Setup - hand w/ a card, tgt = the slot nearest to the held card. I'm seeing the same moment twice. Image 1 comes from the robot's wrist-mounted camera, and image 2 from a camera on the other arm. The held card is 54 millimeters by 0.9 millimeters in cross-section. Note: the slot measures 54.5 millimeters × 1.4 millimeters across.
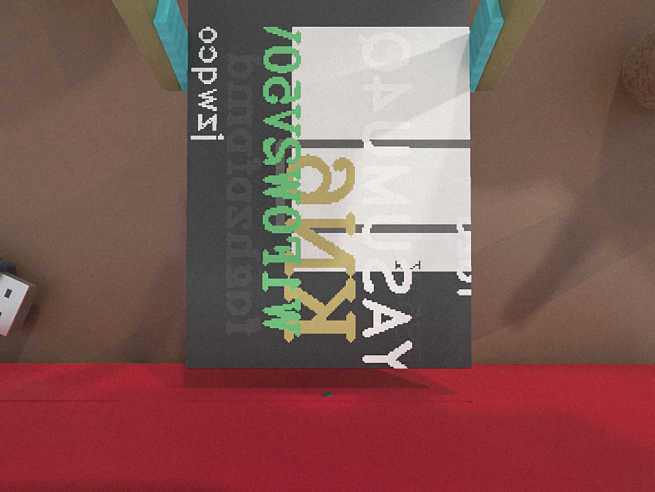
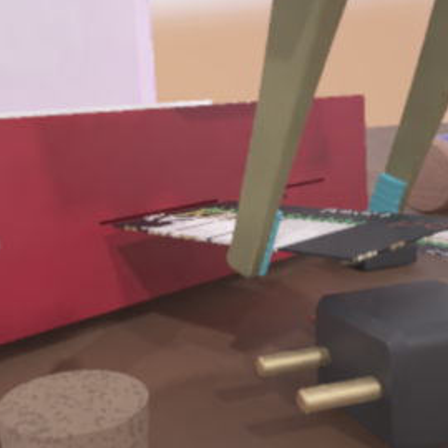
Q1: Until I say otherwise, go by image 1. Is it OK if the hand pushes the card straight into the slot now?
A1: Yes. It's lined up and straight, so guide it straight in.
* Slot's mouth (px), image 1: [327, 401]
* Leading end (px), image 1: [328, 368]
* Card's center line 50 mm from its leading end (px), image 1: [328, 106]
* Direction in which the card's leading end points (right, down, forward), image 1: [0.00, 1.00, -0.02]
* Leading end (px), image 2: [174, 212]
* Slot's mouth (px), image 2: [163, 211]
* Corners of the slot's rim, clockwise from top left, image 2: [101, 221], [216, 199], [216, 202], [102, 225]
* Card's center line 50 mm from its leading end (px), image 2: [295, 225]
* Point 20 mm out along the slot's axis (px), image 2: [204, 215]
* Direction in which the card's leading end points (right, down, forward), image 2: [-0.64, -0.03, 0.77]
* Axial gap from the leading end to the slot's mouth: 6.2 mm
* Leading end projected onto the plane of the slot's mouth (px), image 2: [162, 211]
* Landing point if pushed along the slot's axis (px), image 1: [328, 401]
